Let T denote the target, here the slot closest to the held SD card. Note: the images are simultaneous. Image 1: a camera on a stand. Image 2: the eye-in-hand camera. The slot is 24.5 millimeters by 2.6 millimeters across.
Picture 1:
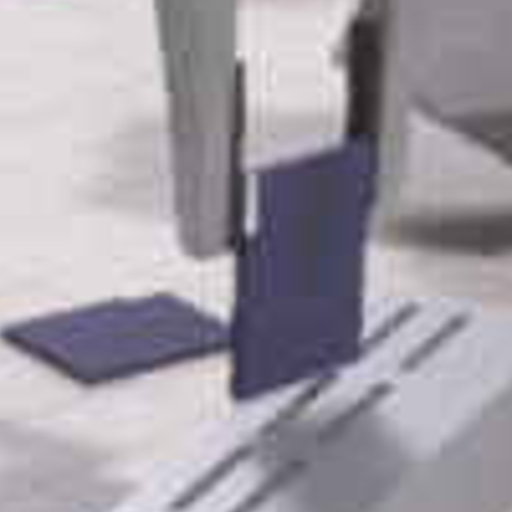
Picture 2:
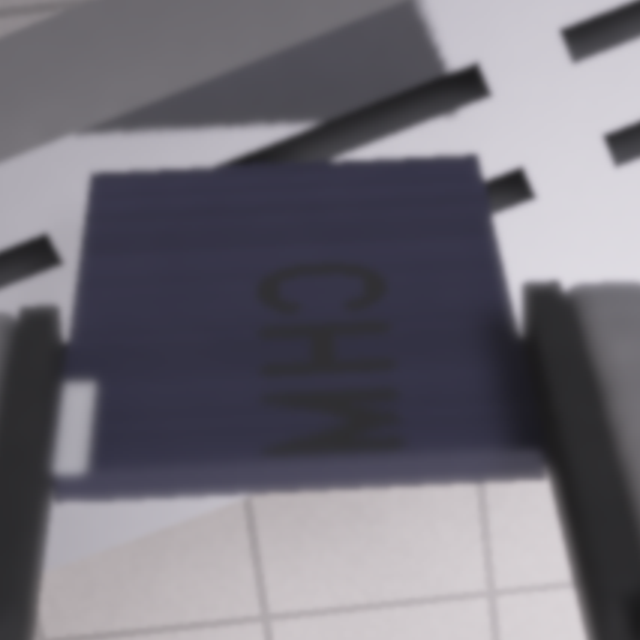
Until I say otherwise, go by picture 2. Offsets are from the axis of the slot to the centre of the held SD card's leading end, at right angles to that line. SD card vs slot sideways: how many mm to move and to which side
1 mm, right

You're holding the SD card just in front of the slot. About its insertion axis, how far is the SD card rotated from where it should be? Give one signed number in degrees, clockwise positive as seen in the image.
+21°
